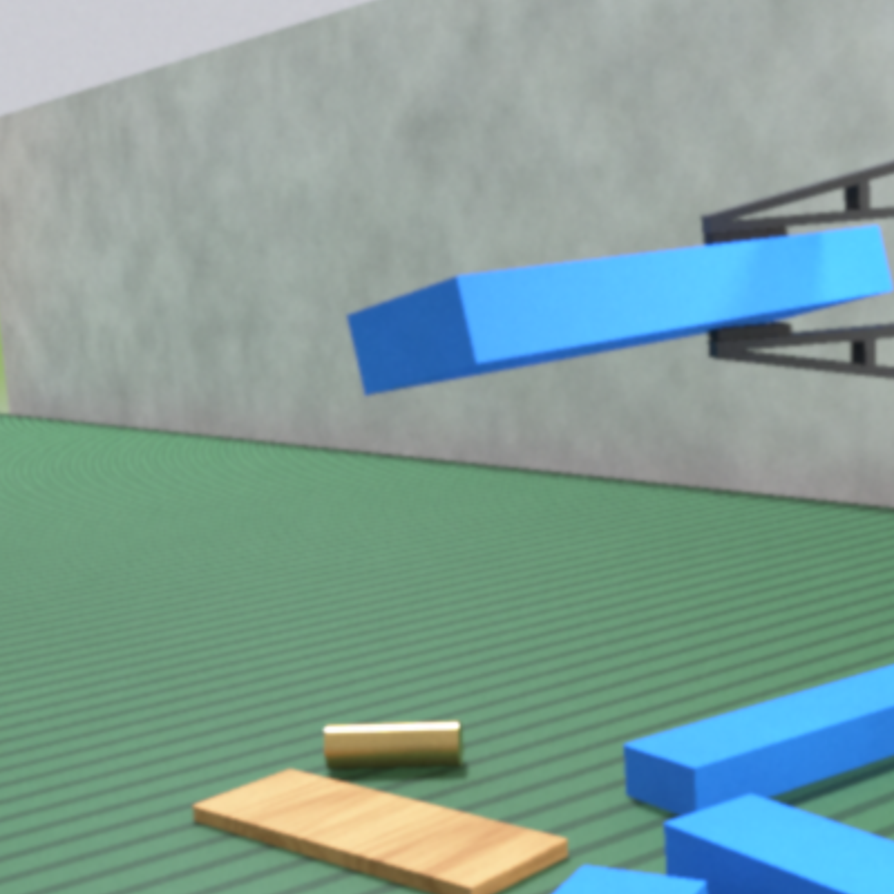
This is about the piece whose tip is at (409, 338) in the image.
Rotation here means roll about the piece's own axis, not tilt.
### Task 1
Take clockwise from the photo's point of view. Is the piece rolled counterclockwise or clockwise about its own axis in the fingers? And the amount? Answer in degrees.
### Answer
12° counterclockwise

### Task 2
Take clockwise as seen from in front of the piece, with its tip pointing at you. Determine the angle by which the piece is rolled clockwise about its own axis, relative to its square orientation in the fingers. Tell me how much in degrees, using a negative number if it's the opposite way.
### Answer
-12
